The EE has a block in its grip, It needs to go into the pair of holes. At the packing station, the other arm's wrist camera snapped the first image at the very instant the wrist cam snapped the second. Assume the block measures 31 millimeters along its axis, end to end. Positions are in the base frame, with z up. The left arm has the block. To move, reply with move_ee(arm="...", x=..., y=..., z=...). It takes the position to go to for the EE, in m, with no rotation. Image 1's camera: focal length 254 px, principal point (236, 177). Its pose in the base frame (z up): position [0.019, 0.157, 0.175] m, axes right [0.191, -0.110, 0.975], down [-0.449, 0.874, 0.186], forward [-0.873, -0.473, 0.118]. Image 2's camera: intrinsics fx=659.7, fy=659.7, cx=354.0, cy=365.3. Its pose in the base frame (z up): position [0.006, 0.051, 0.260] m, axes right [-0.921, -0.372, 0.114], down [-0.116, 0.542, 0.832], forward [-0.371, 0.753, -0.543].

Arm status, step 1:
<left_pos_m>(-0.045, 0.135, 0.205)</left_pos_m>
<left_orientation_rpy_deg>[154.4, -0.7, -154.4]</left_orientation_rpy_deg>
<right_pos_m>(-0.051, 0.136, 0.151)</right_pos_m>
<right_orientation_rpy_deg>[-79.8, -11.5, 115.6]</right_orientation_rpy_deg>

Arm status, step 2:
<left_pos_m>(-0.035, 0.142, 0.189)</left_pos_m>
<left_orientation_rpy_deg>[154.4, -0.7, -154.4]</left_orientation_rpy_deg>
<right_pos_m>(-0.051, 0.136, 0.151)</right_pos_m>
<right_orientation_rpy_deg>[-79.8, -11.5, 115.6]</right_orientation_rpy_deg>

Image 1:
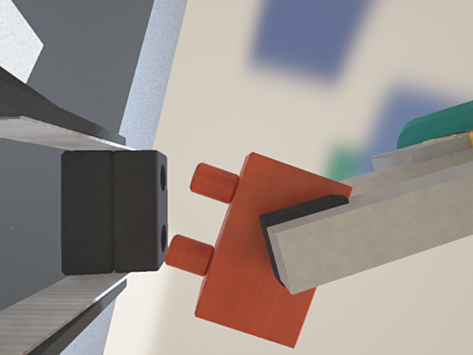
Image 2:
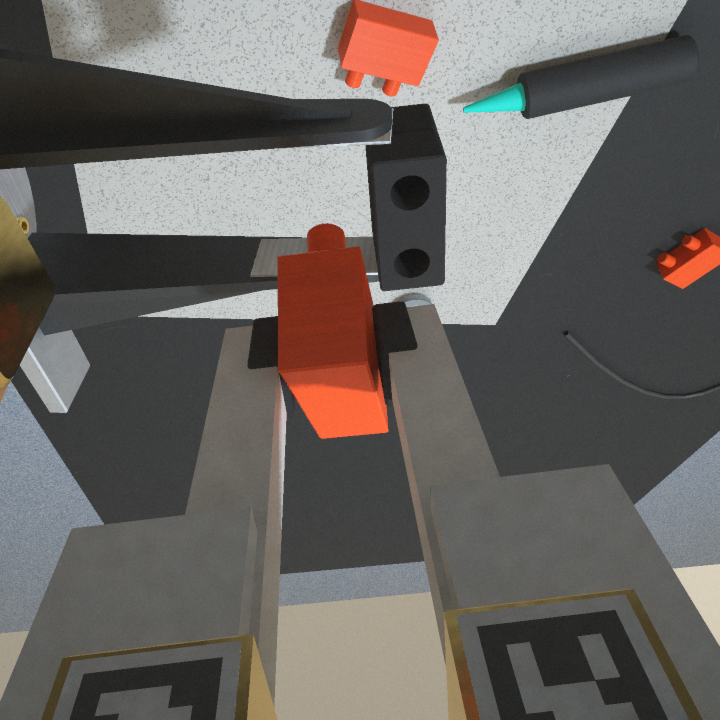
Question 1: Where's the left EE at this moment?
(-0.035, 0.142, 0.189)
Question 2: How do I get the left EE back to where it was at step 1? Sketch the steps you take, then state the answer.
Now at (-0.035, 0.142, 0.189)
Move by (-0.010, -0.007, 0.016)
x: -0.035 - 0.010 = -0.045
y: 0.142 - 0.007 = 0.135
z: 0.189 + 0.016 = 0.205
So: move_ee(arm="left", x=-0.045, y=0.135, z=0.205)
